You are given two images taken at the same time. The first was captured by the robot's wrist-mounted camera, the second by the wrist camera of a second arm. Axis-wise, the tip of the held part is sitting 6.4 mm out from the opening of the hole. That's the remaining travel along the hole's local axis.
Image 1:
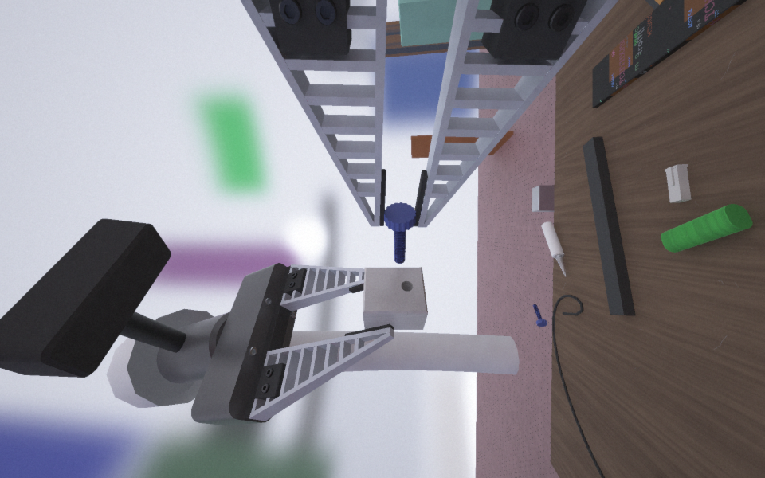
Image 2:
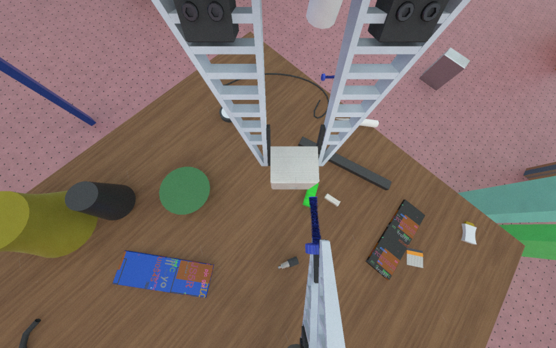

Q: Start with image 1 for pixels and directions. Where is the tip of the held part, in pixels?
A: [399, 259]
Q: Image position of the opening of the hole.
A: [407, 286]
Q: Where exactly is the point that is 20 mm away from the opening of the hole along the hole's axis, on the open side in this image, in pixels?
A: [409, 264]
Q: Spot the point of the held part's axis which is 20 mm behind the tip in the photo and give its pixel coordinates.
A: [399, 234]
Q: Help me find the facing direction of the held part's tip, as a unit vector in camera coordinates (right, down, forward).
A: [0.06, 0.68, 0.73]
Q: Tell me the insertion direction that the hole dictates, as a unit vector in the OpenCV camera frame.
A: [0.01, 0.65, 0.76]
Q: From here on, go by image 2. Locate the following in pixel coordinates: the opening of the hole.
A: [293, 188]
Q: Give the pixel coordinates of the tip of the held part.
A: [312, 197]
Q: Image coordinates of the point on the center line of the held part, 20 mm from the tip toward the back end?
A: [315, 228]
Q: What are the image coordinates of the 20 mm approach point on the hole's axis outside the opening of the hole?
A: [293, 218]
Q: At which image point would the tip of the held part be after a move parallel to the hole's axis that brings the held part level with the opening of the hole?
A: [312, 187]
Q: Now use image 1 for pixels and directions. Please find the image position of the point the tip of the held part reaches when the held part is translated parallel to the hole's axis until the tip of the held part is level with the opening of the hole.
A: [399, 266]
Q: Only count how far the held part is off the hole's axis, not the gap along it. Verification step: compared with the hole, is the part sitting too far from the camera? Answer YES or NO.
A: YES
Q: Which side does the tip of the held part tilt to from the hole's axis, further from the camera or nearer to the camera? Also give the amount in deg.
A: Nearer, 1.6 degrees
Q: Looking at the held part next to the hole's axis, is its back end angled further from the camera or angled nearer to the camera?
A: Further
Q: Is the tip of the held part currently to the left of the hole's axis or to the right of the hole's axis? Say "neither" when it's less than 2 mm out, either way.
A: Left
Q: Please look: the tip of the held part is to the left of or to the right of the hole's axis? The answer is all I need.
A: Left
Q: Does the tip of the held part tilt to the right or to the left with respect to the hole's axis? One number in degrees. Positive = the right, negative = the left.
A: 2.7
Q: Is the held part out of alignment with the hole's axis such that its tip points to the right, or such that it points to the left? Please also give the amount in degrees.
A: Right, 2.7 degrees
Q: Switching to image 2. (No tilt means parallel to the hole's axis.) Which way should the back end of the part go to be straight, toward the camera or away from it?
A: Away from the camera, by 2.1°.
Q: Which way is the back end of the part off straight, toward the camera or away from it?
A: Toward the camera, by 2.1°.
